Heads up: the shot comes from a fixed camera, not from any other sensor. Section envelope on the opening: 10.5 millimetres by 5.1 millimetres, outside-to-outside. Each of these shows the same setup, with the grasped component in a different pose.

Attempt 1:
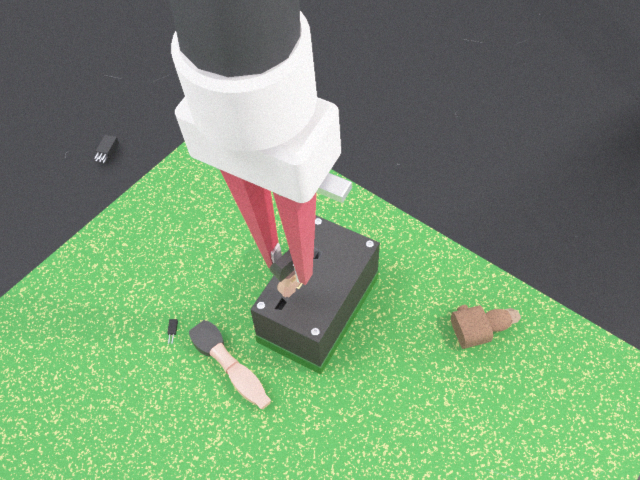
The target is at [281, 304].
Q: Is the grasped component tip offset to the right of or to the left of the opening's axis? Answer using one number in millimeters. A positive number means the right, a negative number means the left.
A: 7

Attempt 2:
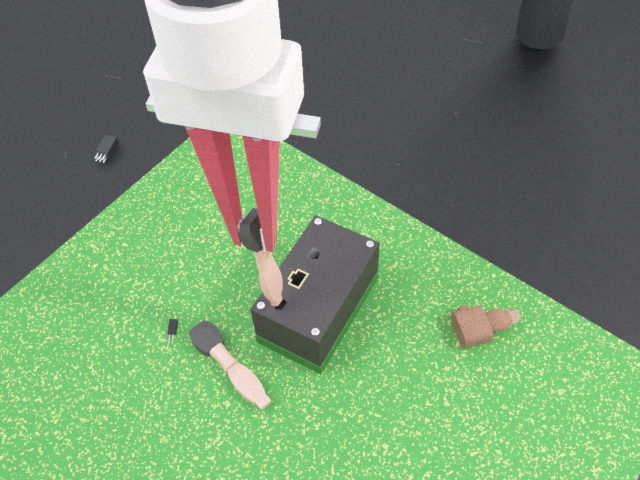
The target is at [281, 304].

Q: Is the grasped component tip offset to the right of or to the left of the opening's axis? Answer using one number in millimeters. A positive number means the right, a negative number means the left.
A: -2

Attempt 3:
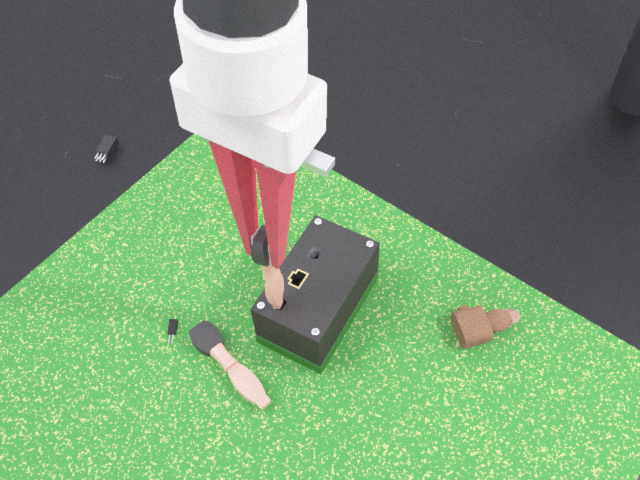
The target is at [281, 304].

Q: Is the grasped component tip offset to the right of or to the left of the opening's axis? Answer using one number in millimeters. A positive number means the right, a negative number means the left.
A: -2

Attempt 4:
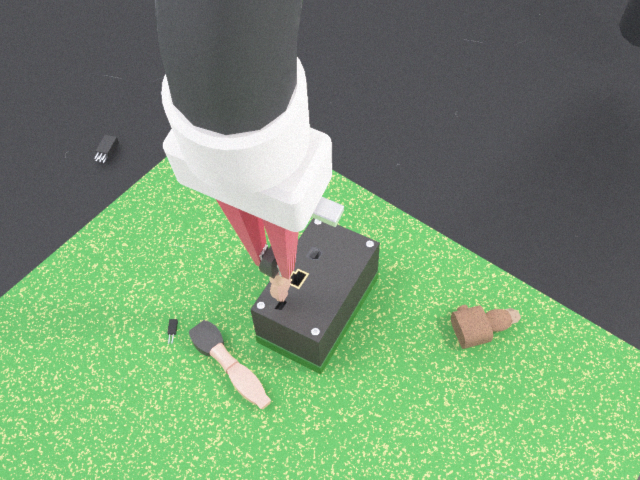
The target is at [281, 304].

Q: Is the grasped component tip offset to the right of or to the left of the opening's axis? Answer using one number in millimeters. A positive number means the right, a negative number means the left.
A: 2

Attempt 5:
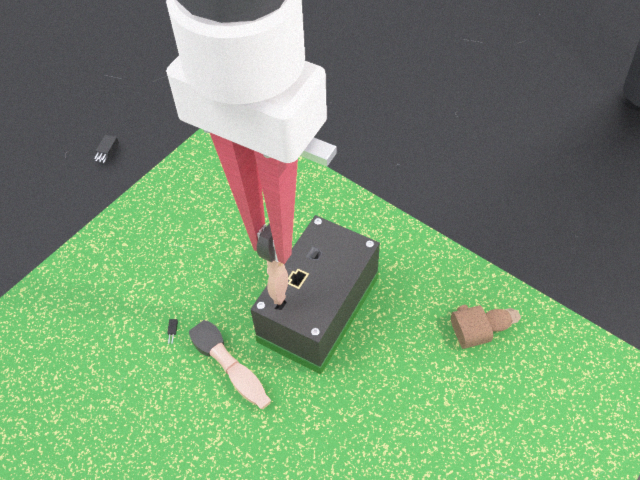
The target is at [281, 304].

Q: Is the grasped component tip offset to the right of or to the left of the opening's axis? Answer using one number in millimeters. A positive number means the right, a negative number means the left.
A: 0
